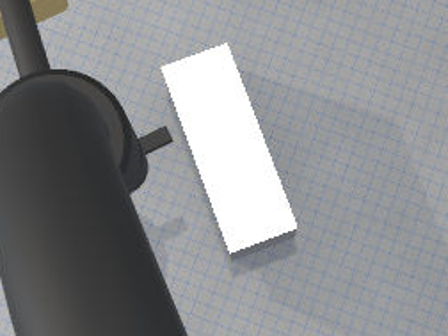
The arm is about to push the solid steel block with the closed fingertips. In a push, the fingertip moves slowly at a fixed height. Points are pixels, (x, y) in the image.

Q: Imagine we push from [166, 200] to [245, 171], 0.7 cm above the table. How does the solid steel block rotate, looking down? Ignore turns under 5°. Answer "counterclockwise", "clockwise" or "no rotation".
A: counterclockwise
